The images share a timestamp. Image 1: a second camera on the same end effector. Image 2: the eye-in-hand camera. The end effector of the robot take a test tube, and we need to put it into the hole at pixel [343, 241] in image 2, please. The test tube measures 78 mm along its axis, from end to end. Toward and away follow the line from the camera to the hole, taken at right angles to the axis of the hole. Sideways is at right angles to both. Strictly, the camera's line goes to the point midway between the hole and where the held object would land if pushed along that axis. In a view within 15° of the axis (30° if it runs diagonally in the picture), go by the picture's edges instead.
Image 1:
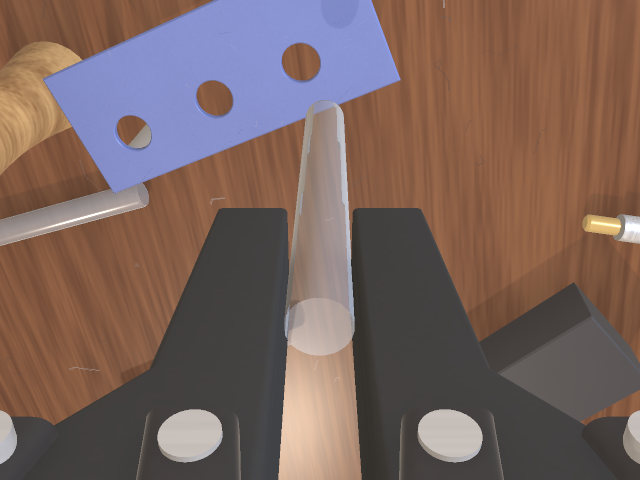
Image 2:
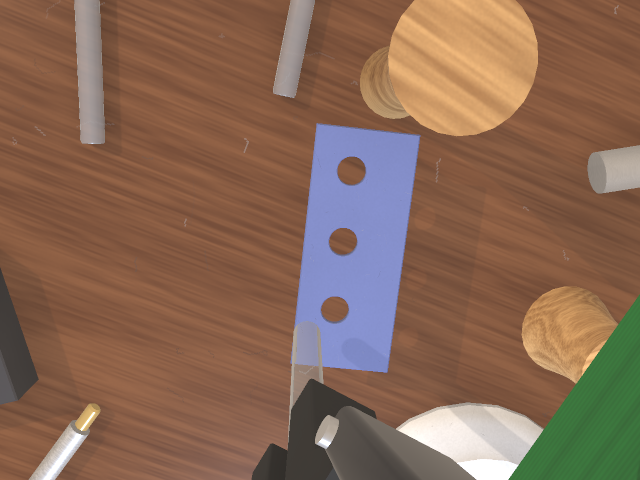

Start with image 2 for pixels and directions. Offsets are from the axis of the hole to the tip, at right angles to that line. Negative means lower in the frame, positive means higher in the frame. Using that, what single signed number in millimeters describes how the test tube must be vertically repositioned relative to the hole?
+25.7 mm

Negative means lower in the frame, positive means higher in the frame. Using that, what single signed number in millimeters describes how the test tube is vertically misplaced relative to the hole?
-25.7 mm

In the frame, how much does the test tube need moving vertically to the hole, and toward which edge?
25.7 mm, toward the top edge

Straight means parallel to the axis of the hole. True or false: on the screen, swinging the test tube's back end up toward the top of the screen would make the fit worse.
False

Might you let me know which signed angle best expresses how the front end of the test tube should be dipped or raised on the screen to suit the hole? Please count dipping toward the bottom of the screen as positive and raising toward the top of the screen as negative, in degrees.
+2°

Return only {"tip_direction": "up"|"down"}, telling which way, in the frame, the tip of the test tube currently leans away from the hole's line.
{"tip_direction": "up"}

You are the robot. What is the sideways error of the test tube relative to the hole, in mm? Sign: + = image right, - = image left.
-12.5 mm

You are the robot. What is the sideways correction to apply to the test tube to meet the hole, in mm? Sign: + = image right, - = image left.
+12.5 mm

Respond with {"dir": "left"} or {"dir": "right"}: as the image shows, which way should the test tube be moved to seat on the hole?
{"dir": "right"}
